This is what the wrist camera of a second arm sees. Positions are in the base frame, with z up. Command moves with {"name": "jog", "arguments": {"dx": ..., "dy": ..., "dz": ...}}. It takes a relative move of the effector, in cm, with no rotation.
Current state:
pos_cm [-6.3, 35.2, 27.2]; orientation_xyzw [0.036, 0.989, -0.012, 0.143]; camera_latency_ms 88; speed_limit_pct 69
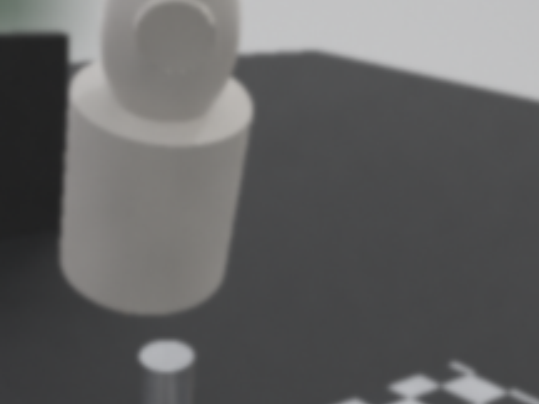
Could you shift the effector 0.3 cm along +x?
{"name": "jog", "arguments": {"dx": 0.3, "dy": 0.0, "dz": 0.0}}
